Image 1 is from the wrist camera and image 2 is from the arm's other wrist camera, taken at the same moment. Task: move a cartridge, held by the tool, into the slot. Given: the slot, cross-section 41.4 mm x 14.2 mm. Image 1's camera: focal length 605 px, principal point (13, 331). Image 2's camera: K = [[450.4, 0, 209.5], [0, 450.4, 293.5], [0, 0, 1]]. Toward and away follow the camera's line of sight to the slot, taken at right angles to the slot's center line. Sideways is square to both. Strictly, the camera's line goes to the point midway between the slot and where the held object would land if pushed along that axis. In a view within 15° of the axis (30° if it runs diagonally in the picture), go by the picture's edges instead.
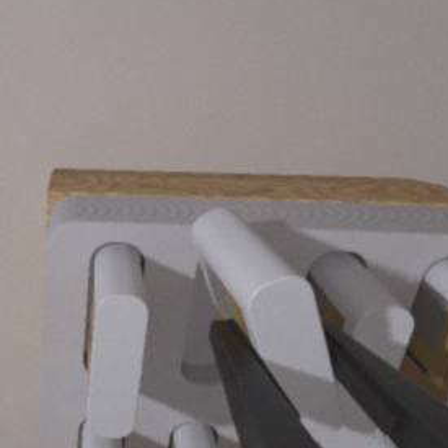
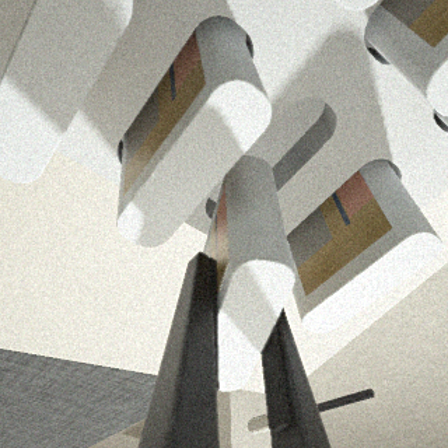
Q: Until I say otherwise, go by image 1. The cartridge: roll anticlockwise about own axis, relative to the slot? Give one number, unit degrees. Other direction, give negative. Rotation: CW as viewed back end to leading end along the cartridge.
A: 25
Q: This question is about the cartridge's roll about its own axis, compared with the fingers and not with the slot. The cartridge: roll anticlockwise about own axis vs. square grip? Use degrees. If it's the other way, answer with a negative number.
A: 25
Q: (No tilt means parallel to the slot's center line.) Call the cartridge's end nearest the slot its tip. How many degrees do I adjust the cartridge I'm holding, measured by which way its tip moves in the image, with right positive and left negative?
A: 6°
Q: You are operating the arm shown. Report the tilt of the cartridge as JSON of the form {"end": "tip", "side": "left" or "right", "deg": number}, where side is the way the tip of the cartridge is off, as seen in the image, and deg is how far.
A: {"end": "tip", "side": "left", "deg": 6}
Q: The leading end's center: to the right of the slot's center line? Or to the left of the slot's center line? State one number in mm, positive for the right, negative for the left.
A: 7.4
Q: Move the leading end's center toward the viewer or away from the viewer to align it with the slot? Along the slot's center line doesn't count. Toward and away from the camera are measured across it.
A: away
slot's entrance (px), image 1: (215, 320)
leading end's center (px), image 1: (232, 281)
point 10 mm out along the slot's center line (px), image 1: (222, 338)
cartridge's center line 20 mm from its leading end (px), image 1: (261, 319)
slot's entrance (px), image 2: (266, 169)
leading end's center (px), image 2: (232, 223)
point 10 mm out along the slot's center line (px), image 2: (274, 191)
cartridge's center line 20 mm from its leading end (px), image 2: (236, 272)
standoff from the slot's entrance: 7.3 mm
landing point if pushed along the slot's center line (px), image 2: (229, 207)
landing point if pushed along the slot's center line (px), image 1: (226, 269)
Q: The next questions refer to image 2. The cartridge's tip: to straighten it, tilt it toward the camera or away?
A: Toward, by 5°.
